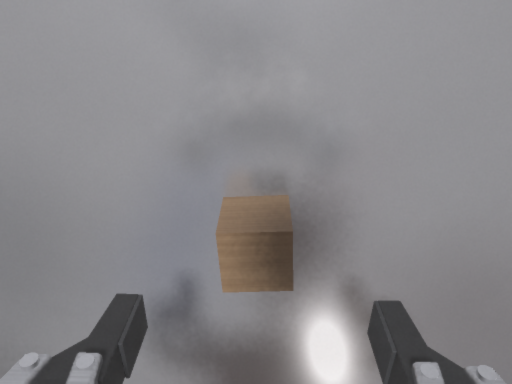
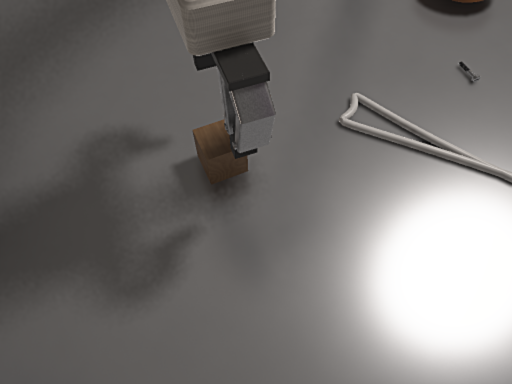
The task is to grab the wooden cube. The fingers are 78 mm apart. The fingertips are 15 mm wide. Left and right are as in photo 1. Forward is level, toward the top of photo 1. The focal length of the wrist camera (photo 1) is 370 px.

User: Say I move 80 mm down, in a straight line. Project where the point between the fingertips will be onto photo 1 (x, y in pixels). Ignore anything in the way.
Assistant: (260, 202)

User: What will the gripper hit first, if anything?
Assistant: The table
